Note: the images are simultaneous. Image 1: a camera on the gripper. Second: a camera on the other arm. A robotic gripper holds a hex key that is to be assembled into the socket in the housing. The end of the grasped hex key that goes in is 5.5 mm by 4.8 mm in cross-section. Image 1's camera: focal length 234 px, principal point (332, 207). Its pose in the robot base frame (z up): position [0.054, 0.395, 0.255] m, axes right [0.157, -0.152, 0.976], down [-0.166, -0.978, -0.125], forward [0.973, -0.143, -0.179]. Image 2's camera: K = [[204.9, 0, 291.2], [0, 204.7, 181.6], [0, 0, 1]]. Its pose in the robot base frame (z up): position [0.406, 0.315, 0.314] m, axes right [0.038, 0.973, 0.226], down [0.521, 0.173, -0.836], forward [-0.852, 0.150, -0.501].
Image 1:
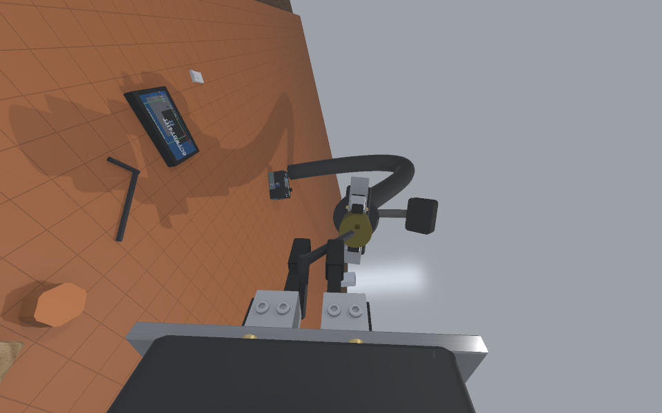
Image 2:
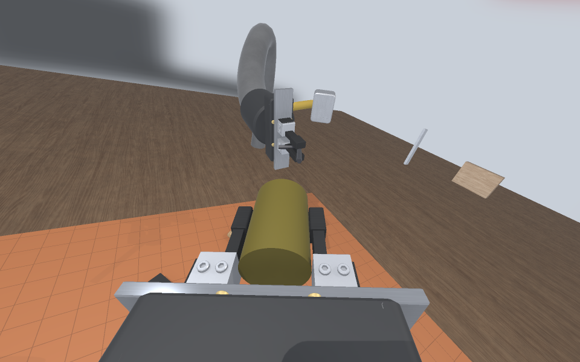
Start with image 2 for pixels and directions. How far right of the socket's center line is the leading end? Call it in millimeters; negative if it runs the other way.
6.3
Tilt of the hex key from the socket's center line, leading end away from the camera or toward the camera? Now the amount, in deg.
15.1° toward
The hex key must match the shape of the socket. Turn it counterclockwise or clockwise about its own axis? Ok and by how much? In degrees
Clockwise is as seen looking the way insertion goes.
Unclear from this view: probably between 15.0° clockwise and 22.0° counterclockwise. A closer look or another angle would help.
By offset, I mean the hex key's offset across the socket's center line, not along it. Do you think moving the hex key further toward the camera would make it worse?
No
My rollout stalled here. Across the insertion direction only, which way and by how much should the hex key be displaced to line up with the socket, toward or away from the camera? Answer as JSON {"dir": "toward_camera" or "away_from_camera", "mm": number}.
{"dir": "toward_camera", "mm": 4.8}
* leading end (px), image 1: (351, 233)
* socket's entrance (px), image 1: (357, 226)
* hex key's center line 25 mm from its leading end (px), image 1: (340, 239)
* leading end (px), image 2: (299, 161)
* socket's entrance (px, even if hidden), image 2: (290, 197)
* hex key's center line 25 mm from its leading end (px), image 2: (299, 155)
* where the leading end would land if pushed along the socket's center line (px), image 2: (299, 203)
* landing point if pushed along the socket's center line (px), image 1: (353, 220)
